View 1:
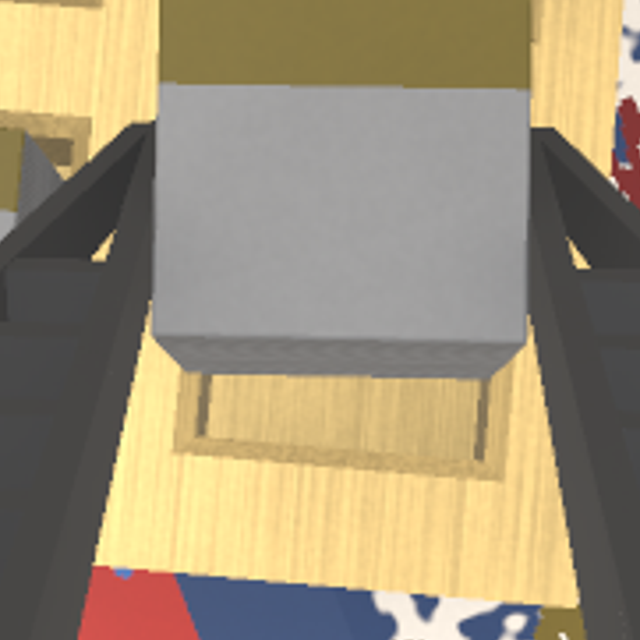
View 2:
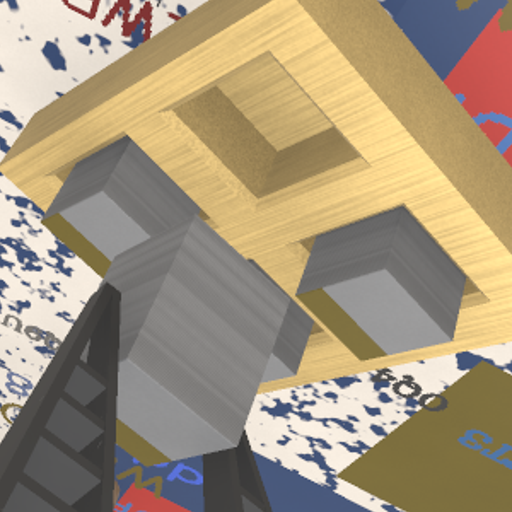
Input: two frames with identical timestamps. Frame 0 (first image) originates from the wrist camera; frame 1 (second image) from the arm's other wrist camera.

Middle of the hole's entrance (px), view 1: [351, 302]
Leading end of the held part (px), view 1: [340, 227]
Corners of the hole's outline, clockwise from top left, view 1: [220, 147], [509, 170], [485, 460], [193, 435]
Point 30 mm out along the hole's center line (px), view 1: [355, 261]
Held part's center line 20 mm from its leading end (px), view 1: [341, 183]
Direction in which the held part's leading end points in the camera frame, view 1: [0.03, 0.07, 1.00]
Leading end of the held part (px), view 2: [200, 276]
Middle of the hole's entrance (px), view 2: [260, 139]
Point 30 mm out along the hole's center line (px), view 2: [214, 243]
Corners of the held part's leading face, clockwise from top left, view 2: [115, 254], [196, 213], [290, 298], [204, 330]
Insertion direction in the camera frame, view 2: [0.36, -0.70, 0.61]
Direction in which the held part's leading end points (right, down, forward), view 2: [0.36, -0.70, 0.61]
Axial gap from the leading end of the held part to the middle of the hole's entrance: 36 mm
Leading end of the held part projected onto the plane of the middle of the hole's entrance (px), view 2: [258, 146]
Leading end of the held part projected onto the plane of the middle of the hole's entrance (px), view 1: [339, 283]

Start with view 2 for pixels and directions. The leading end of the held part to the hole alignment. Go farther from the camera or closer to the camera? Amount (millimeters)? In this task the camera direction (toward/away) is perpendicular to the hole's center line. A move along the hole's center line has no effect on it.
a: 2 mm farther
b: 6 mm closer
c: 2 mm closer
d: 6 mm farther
c

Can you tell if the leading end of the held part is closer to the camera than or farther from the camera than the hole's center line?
Farther

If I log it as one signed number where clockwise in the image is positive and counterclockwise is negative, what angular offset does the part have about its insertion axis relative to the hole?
-4°

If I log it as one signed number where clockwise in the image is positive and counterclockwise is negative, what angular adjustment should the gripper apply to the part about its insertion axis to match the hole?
4°

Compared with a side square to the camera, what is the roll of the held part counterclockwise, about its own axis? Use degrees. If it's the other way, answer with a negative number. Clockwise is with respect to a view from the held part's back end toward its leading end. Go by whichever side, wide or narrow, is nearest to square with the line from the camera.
-28
